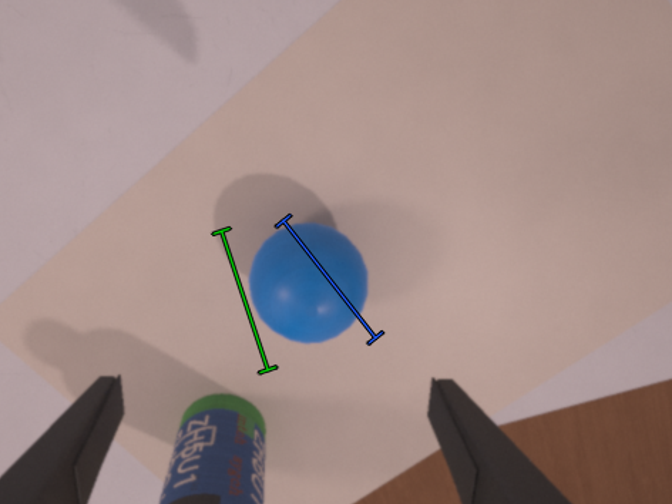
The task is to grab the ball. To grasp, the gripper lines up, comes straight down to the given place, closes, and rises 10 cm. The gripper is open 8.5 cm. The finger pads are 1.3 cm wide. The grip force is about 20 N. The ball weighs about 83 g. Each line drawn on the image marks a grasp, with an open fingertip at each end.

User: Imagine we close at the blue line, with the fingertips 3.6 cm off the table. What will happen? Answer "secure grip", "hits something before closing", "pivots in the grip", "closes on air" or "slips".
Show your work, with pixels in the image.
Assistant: Open fingertips: [283, 220] and [375, 337]
Way in: clear.
The fingers overlap it by 2.7 cm from their tips.
Width at the pads: 6.1 cm
Once gripped, the pads press on it about 15° from head-on.
Weight: about 83 g
Center of mass: [308, 281], 1.1 cm horizontally from the middle of where it's gripped
The pads can hold that.
Answer: secure grip
